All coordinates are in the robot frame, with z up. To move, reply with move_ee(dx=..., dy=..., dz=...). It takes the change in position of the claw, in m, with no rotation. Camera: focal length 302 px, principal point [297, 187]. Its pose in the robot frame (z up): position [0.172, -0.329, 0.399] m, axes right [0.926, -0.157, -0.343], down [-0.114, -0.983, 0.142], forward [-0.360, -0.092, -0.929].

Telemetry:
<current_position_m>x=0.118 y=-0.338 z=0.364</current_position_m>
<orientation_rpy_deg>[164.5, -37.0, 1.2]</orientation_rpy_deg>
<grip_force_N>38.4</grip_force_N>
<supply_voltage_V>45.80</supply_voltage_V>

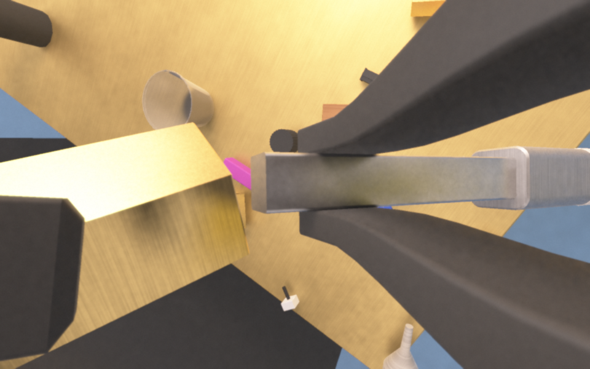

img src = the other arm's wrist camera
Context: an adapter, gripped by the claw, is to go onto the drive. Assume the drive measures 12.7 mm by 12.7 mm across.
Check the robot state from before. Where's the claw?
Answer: x=0.118 y=-0.338 z=0.364

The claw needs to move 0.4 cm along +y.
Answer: move_ee(dx=0.000, dy=0.004, dz=0.000)
